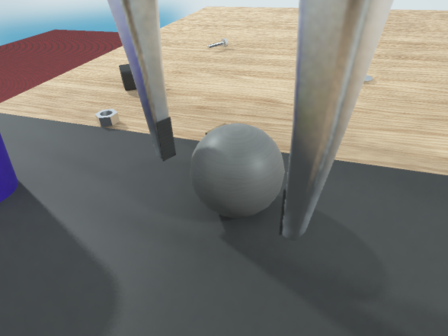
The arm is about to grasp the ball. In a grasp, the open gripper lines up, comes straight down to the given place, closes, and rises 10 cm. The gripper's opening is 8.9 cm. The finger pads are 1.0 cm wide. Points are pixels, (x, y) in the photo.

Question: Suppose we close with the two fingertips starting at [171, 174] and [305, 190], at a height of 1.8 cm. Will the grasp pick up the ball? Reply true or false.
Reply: true
